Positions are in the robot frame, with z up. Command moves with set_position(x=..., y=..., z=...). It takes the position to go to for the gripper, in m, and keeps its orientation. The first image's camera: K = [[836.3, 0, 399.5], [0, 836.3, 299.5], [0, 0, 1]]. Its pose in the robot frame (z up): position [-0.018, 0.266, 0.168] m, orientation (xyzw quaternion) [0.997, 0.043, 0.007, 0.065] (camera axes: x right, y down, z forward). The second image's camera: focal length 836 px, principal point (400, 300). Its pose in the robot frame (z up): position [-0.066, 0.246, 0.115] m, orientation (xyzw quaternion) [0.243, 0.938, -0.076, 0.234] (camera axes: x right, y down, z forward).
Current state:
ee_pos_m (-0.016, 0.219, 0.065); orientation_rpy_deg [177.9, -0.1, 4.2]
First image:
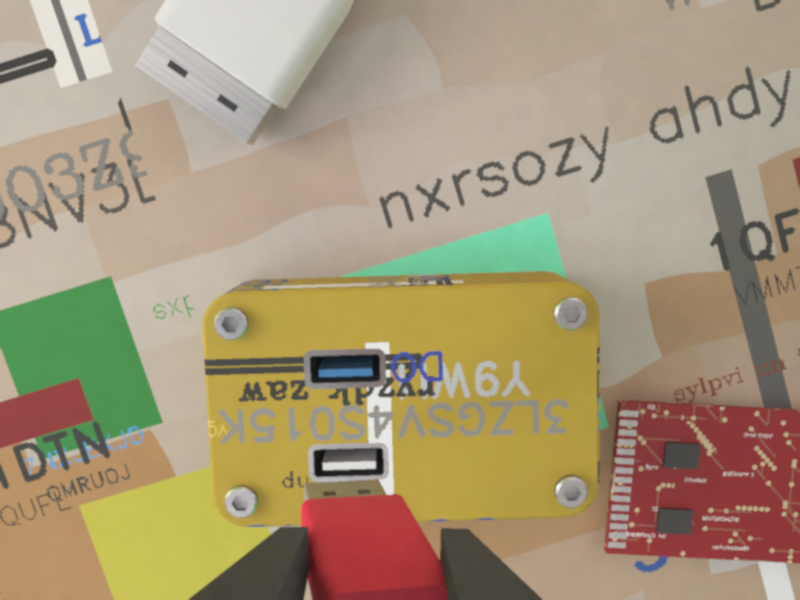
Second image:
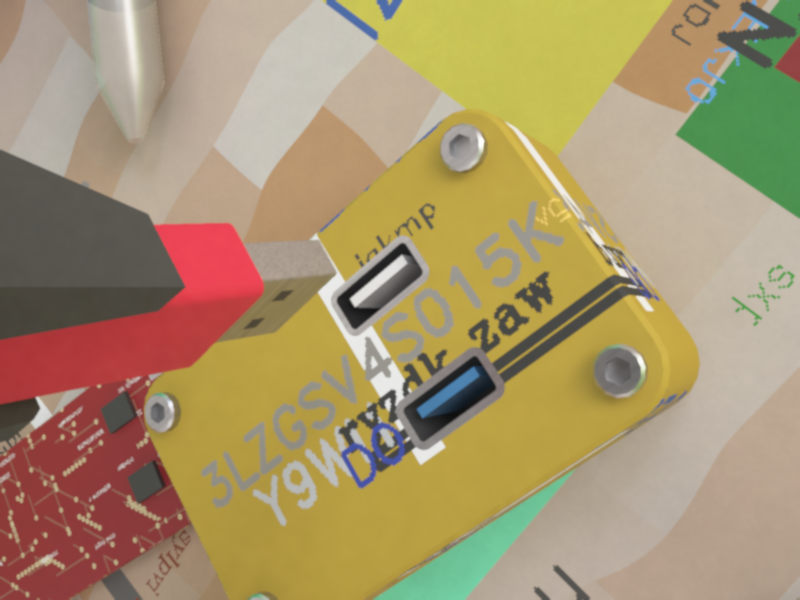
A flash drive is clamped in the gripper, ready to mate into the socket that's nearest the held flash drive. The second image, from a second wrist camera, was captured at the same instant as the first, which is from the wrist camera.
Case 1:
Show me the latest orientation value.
[177.9, -0.1, 4.2]

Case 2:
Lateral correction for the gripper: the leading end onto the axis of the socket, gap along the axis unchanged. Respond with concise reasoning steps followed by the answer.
Now at (-0.016, 0.219, 0.065)
Move by (0.000, -0.001, 0.000)
x: -0.016 + 0.000 = -0.016
y: 0.219 - 0.001 = 0.218
z: 0.065 + 0.000 = 0.065
Final answer: set_position(x=-0.016, y=0.218, z=0.065)

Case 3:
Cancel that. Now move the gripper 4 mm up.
set_position(x=-0.016, y=0.219, z=0.069)
